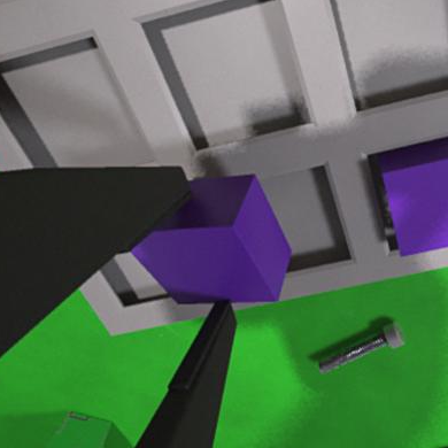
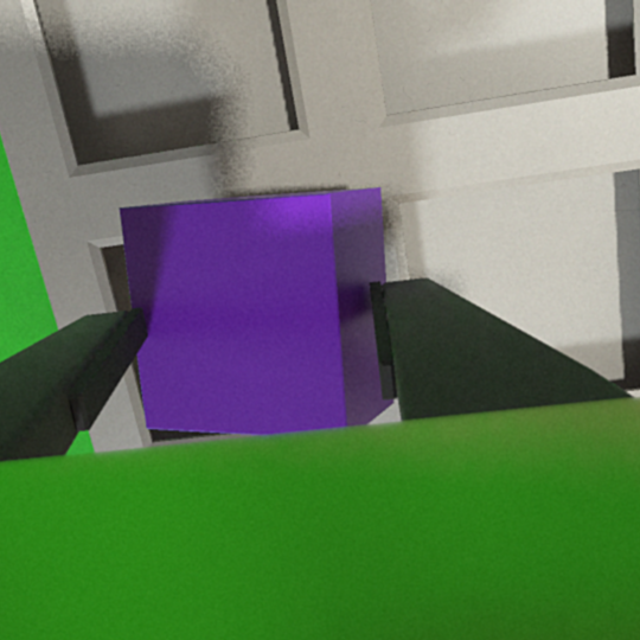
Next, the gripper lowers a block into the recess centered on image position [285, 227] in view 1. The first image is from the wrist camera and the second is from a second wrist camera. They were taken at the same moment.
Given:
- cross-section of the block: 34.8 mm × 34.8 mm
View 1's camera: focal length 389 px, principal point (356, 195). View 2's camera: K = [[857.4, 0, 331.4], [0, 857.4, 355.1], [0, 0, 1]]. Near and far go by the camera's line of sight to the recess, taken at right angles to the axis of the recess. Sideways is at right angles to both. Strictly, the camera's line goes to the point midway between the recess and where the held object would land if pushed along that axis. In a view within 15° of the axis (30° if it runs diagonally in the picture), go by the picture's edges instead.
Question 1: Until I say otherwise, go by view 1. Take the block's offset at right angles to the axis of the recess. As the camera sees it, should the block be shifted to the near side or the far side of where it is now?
the far side
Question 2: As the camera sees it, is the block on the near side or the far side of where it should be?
the near side
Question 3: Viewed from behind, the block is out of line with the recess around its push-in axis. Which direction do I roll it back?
Counterclockwise
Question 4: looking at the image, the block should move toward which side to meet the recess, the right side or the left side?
the right side
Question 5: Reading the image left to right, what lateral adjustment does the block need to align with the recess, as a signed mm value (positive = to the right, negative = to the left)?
+20.4 mm
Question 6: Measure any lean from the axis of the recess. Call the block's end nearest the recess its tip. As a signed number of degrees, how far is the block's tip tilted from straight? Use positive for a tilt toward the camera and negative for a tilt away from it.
+18.9°
